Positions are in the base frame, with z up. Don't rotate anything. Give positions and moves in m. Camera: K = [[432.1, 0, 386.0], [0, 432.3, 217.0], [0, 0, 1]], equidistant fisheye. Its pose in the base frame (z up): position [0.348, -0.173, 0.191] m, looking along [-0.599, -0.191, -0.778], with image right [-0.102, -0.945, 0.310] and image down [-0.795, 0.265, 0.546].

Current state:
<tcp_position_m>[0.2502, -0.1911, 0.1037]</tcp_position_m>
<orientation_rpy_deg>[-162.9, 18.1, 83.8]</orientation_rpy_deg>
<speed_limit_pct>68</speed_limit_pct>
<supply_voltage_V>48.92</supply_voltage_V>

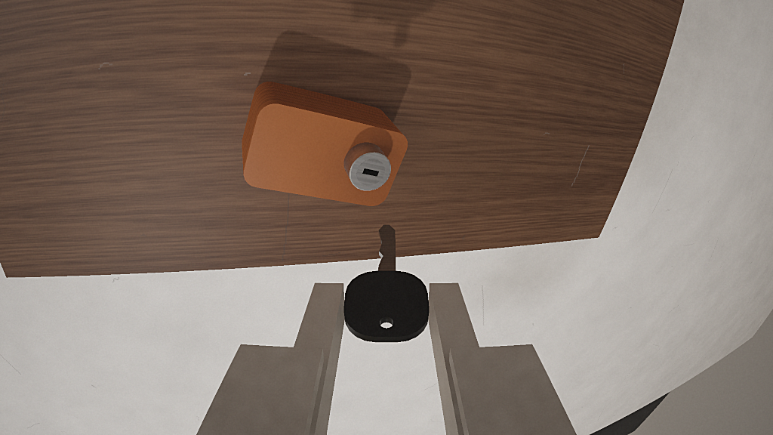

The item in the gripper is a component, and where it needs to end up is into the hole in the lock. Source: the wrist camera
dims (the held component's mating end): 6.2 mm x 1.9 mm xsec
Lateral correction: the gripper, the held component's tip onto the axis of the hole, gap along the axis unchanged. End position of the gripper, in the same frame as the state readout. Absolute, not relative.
[0.2566, -0.1944, 0.1037]
